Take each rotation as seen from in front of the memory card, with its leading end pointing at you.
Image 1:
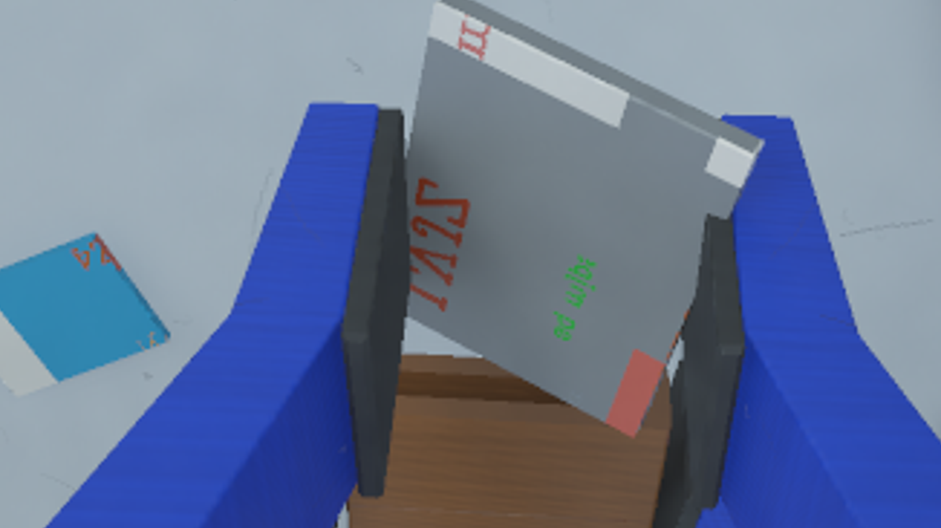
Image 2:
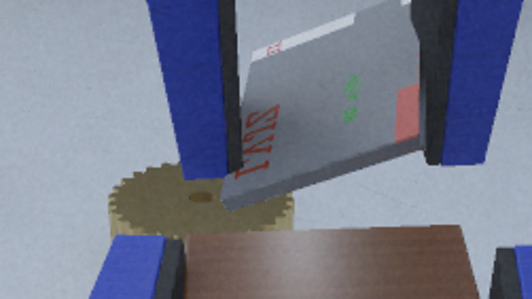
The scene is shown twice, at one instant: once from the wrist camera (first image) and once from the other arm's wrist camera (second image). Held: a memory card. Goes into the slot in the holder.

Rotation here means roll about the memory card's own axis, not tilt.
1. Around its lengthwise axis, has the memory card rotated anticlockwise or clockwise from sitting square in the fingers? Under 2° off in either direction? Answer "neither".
anticlockwise
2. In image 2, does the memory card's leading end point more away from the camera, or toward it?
toward
